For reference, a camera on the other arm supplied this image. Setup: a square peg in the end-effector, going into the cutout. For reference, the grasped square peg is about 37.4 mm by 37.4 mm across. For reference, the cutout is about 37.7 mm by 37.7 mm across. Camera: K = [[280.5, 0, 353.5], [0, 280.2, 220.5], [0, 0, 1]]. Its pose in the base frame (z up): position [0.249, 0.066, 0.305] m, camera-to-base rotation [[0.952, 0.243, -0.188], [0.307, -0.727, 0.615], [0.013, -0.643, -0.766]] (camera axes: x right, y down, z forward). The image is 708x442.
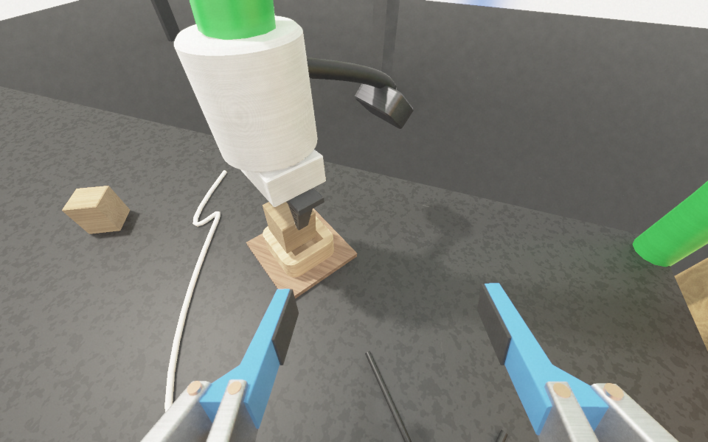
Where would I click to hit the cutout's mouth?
(300, 236)

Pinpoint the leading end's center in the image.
(292, 233)

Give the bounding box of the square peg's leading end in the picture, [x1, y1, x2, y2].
[270, 215, 314, 253]

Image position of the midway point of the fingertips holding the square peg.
(290, 213)

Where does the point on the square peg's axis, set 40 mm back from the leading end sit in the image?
(289, 212)

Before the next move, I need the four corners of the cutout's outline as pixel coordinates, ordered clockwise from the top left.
(277, 234), (305, 219), (323, 238), (295, 256)

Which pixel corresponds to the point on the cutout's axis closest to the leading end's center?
(299, 232)

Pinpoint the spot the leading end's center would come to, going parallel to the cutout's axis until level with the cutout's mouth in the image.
(293, 237)

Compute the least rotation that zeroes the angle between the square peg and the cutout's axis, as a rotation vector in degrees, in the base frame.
[-4, -7, 0]

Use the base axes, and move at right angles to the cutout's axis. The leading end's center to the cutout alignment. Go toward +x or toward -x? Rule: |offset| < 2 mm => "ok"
+x

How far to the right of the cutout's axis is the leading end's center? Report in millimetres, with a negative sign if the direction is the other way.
-7.8

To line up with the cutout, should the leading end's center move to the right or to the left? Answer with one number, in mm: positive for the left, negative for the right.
-7.8

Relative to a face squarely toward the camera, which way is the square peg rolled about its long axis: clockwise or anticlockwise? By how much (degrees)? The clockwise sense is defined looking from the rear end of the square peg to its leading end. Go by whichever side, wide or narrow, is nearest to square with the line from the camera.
anticlockwise, 25 deg

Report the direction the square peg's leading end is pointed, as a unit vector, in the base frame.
[-0.11, 0.07, -0.99]

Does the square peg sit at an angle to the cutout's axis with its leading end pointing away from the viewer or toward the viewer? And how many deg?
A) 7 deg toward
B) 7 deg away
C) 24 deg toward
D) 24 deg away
B
